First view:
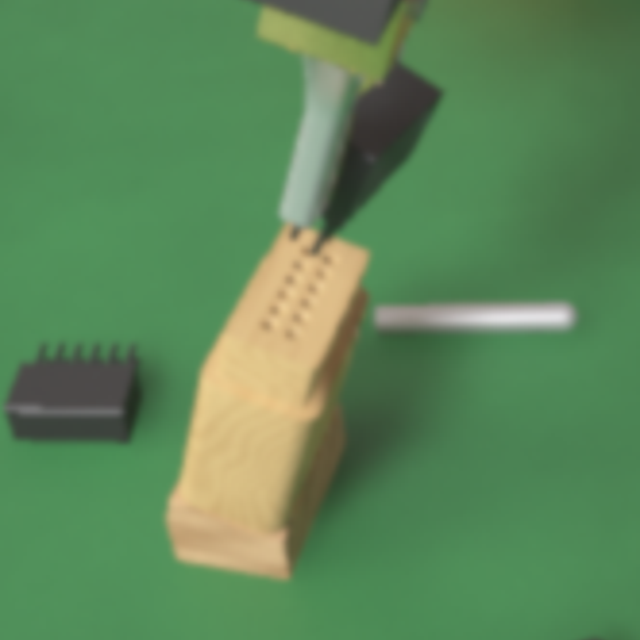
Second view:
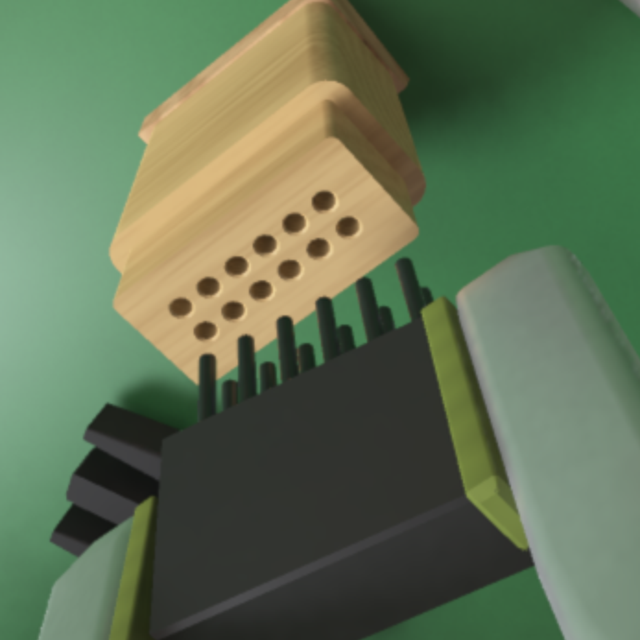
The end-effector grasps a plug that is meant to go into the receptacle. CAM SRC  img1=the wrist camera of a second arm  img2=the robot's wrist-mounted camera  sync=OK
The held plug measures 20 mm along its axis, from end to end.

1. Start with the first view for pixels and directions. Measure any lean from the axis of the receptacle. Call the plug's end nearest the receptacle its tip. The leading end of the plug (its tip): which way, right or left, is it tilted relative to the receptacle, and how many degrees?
Left, 8°
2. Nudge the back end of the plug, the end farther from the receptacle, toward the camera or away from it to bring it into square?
Away from it
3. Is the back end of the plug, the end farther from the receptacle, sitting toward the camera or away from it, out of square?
Toward the camera
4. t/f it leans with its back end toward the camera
true
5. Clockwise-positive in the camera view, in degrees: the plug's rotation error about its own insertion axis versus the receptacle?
11°
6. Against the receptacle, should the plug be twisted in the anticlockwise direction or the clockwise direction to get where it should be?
anticlockwise
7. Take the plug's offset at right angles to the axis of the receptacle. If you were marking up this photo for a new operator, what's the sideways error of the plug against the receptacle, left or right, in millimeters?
Right, 1.5 mm
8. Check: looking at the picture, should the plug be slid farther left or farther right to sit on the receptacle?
Farther left
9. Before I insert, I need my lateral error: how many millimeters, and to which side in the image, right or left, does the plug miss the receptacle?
1.5 mm, right
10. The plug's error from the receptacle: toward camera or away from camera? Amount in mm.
Away from camera, 4.7 mm.
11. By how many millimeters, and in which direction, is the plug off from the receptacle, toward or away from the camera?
4.7 mm away from the camera
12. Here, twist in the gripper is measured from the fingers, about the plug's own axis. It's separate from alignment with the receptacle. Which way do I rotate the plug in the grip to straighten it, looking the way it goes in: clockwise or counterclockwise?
counterclockwise
